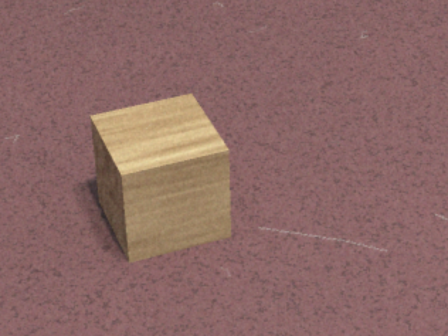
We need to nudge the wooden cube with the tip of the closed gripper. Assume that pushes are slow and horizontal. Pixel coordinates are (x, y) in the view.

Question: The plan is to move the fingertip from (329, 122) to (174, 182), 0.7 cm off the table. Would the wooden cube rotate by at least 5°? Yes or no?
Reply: Yes
